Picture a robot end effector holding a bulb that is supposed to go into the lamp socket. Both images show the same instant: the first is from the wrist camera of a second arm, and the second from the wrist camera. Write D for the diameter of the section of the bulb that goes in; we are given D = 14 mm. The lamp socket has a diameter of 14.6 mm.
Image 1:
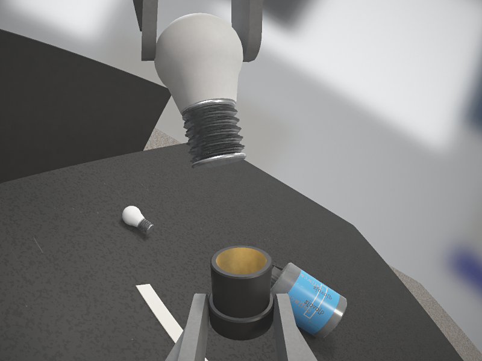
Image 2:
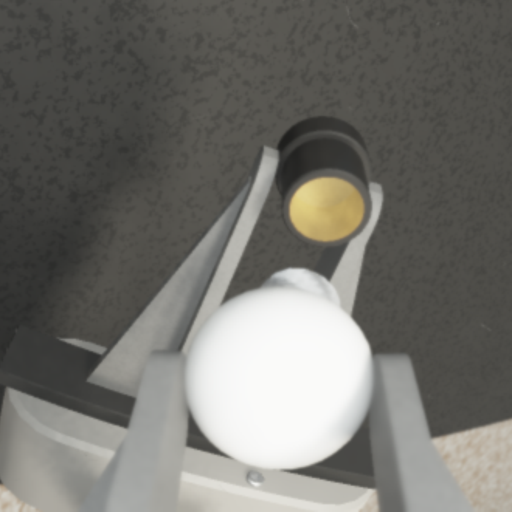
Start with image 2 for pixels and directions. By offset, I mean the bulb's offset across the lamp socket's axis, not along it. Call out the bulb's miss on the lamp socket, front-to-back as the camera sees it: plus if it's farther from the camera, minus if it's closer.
+1 mm
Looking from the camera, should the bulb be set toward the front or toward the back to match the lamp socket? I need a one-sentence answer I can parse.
It should be set toward the front.
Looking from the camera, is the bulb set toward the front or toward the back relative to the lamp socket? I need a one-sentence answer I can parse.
It is set toward the back.
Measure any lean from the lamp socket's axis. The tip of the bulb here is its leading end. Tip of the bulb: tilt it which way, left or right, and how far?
4° to the left
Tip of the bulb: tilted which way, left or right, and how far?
4° to the right
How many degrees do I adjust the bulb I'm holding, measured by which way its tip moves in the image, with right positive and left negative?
-4°
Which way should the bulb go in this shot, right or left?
It should go right.
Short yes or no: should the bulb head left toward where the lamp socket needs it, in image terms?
No
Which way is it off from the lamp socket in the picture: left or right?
Left
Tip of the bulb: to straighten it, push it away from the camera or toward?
Toward
